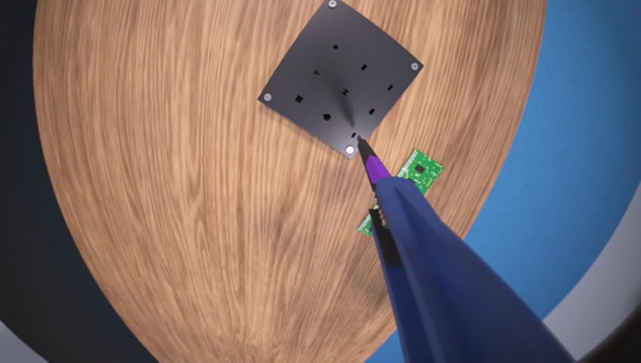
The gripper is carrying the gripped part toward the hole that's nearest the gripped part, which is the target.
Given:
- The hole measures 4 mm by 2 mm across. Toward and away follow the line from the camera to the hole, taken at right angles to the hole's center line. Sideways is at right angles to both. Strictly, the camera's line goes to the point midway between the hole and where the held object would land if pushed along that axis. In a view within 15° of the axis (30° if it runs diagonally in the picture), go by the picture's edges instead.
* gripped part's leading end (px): (358, 137)
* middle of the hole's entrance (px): (353, 135)
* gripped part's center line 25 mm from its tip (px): (366, 151)
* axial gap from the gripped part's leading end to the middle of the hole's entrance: 10.8 mm
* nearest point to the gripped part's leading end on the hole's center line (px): (356, 140)
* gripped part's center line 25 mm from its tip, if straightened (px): (366, 151)
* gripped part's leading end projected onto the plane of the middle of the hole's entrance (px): (355, 132)

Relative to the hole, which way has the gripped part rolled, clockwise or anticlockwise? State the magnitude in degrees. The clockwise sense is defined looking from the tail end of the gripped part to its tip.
Can't tell exactly from this view: probably between 13° clockwise and 34° anticlockwise. I'd look again from closer, or from another side.

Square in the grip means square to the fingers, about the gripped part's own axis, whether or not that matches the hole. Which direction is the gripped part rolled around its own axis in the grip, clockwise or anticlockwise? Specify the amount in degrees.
Can't tell exactly from this view: somewhere between 39° clockwise and 9° anticlockwise. I'd look again from closer, or from another side.

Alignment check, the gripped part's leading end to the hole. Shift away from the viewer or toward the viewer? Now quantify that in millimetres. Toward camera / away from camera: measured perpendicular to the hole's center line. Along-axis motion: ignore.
away, 1.1 mm

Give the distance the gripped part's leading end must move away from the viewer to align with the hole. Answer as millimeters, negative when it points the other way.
+1.1

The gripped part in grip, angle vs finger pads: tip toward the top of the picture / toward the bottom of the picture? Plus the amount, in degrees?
0°
